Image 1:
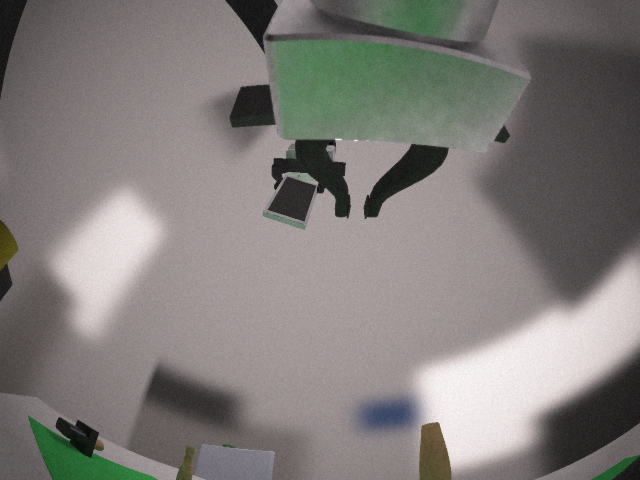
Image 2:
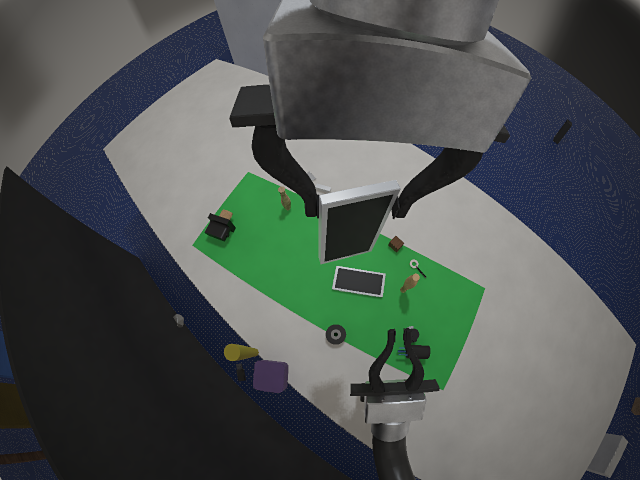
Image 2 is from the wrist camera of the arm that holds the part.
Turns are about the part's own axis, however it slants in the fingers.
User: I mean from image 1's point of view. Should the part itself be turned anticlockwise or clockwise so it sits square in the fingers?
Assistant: Anticlockwise
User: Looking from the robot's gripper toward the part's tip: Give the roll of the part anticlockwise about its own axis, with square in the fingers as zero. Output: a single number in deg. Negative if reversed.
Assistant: 15
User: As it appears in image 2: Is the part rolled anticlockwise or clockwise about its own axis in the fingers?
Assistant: Anticlockwise
